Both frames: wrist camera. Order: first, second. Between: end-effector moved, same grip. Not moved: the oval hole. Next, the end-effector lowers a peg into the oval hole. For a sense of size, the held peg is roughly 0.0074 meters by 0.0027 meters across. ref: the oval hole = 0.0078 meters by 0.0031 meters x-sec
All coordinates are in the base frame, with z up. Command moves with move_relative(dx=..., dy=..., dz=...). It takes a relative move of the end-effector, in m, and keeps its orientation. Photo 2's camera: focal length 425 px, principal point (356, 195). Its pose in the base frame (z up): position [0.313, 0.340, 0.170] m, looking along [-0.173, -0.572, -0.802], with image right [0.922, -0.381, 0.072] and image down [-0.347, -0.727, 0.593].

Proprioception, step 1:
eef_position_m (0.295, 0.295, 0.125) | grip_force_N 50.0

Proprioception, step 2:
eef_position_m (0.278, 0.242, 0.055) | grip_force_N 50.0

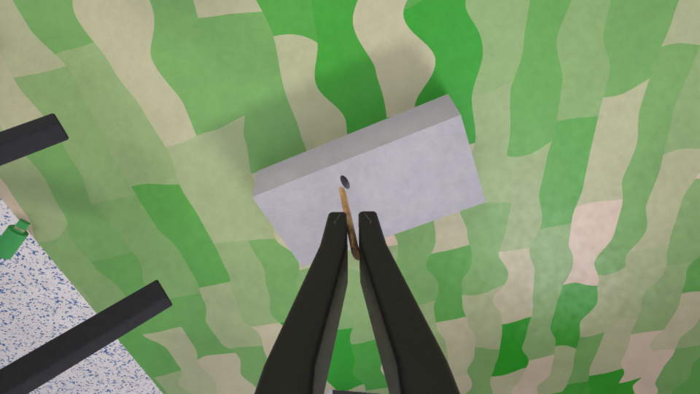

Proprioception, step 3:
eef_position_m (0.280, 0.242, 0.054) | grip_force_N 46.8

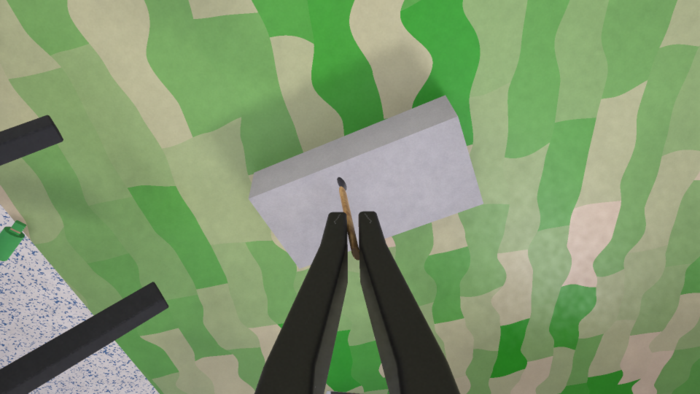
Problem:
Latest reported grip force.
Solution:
46.8 N
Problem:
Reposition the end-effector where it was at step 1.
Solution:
move_relative(dx=0.015, dy=0.053, dz=0.071)
